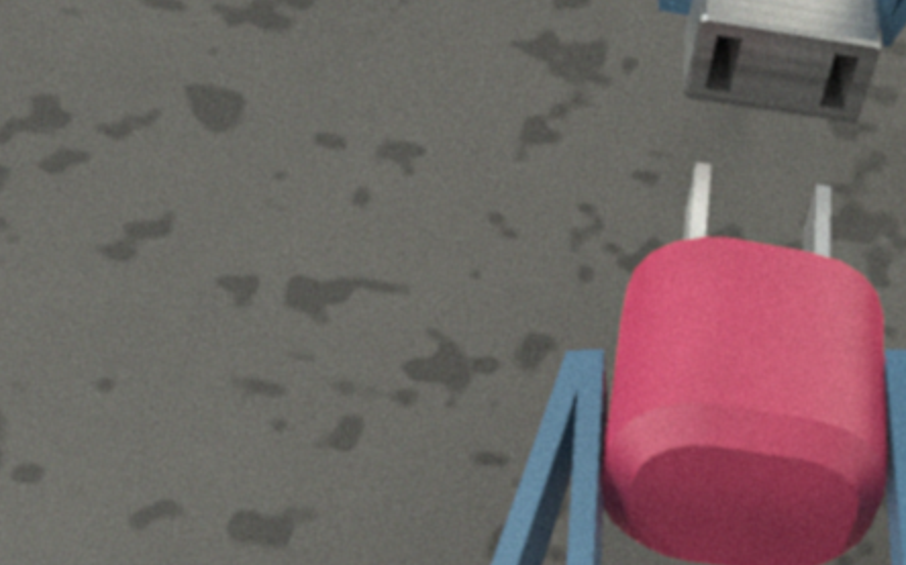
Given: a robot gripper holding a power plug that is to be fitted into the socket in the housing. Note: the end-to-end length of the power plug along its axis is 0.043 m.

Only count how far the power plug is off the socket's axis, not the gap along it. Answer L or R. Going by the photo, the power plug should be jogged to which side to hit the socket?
R
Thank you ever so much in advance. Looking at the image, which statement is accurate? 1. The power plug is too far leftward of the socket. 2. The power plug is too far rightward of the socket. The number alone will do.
1
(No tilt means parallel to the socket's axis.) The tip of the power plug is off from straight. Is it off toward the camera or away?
away
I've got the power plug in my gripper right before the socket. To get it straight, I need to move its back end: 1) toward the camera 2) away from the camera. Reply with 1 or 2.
2
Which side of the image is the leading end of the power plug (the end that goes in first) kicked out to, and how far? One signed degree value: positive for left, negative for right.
-3°
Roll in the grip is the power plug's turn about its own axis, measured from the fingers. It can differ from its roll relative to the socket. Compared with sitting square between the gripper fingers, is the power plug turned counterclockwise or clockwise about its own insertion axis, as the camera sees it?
Clockwise
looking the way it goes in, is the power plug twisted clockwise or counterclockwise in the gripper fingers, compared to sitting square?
clockwise
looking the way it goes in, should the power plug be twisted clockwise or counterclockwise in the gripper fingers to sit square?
counterclockwise
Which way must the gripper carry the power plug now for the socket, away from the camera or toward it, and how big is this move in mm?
Toward the camera, 6.1 mm.
